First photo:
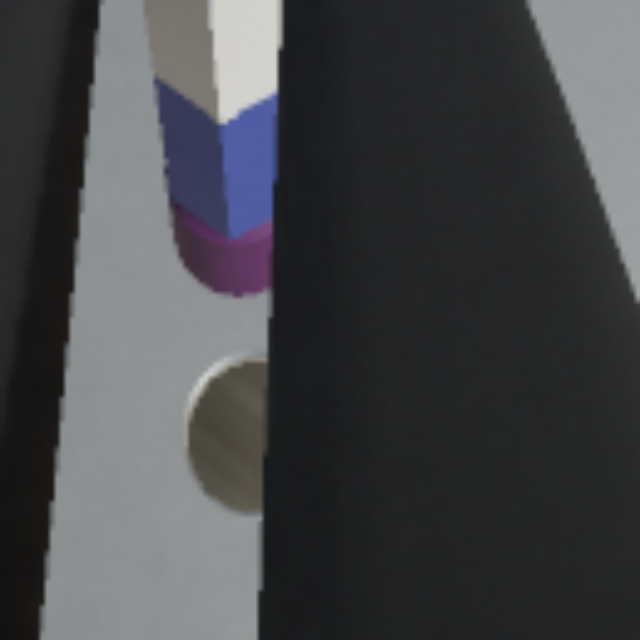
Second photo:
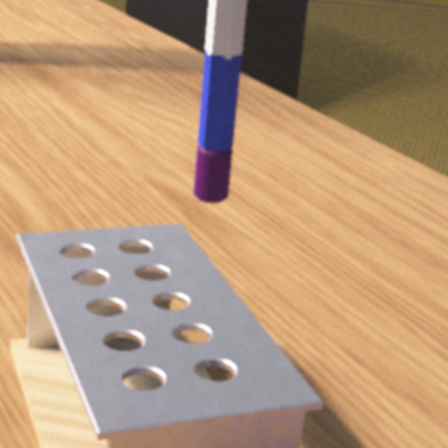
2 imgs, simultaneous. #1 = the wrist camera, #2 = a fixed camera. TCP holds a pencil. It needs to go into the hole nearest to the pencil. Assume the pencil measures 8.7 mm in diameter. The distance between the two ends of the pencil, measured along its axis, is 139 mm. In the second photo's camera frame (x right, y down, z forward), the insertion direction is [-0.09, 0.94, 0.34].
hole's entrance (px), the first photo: (254, 431)
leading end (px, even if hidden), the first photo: (240, 226)
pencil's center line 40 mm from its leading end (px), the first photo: (225, 17)
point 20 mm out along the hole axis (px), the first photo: (248, 370)
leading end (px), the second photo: (210, 198)
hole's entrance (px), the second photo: (191, 333)
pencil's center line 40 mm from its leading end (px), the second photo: (224, 39)
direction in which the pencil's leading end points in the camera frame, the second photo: [-0.09, 0.93, 0.35]
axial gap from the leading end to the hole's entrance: 40.0 mm
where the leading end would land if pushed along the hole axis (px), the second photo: (198, 340)
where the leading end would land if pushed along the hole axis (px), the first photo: (254, 367)

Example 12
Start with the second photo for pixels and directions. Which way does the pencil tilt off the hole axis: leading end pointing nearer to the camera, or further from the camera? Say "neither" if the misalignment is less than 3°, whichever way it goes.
neither

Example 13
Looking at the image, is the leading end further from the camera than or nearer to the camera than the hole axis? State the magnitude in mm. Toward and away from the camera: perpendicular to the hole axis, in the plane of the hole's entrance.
nearer, 3.8 mm

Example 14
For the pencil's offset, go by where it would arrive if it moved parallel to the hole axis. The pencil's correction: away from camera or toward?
Away from the camera.

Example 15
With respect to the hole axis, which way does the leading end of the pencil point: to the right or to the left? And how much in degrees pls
0°
